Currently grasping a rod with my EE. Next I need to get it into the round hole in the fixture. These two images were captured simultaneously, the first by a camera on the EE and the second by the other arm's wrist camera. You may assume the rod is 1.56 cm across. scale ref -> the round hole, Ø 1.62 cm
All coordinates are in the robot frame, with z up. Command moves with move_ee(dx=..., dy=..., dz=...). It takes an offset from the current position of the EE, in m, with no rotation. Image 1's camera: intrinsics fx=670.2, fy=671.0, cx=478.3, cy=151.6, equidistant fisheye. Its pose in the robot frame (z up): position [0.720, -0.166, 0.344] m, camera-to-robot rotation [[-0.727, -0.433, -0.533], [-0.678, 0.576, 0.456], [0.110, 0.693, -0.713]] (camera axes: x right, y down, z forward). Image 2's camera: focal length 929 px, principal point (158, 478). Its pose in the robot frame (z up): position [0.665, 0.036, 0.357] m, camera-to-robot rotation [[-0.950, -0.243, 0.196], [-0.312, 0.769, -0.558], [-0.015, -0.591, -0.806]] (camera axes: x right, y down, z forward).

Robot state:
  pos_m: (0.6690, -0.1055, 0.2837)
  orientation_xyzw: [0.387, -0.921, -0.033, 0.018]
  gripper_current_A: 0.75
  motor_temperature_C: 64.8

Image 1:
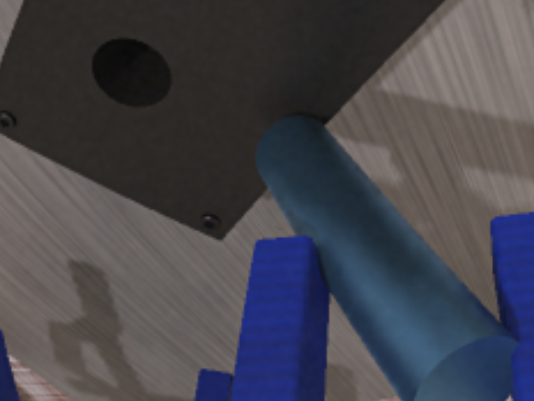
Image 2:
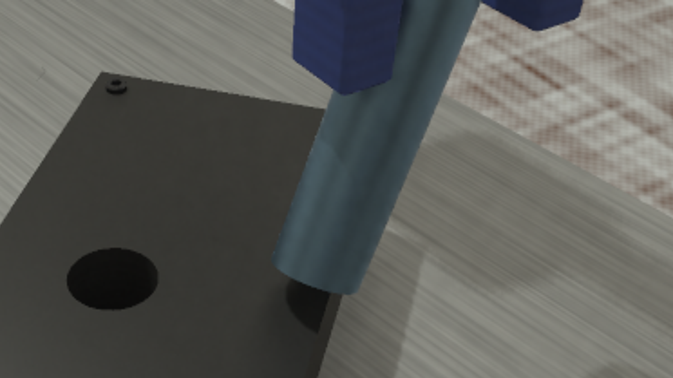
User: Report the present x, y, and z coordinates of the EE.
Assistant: (0.6690, -0.1055, 0.2837)
